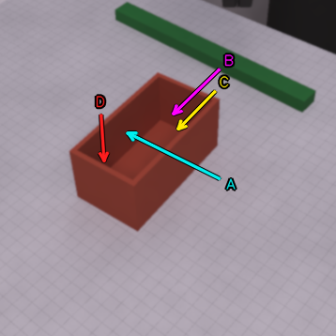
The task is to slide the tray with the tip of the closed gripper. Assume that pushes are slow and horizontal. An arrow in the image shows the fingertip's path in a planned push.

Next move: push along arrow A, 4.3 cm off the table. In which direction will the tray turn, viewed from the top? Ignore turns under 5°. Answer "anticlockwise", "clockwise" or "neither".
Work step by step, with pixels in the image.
The push goes from (219, 178) to (128, 133).
In the image, it goes mostly left.
The center of mass is at (148, 152). Projected to the push's height, it's at (147, 130).
The push's line passes below the center of mass.
Pushing left, below the center of mass, turns it clockwise.
Answer: clockwise
